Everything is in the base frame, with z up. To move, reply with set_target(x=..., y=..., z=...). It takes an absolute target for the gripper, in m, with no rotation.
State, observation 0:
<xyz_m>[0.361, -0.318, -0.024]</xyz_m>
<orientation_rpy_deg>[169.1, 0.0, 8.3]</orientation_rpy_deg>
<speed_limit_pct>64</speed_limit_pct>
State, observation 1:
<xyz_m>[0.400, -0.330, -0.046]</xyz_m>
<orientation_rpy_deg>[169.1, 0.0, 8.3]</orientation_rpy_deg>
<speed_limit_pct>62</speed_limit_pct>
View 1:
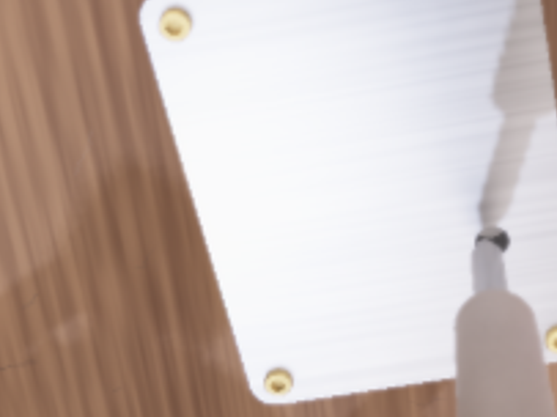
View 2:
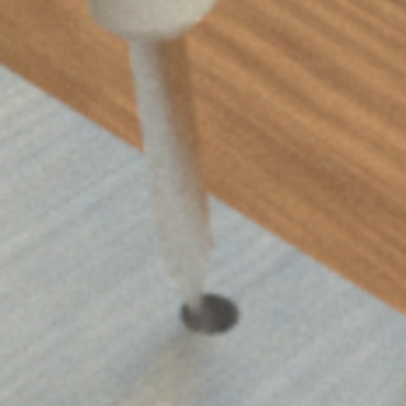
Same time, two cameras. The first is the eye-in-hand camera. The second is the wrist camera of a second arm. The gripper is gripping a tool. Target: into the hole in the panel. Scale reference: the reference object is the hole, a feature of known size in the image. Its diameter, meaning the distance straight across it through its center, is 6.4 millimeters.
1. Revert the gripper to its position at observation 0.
set_target(x=0.361, y=-0.318, z=-0.024)
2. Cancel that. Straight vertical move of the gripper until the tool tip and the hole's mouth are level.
set_target(x=0.400, y=-0.330, z=-0.046)
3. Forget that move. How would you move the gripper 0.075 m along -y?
set_target(x=0.400, y=-0.405, z=-0.046)
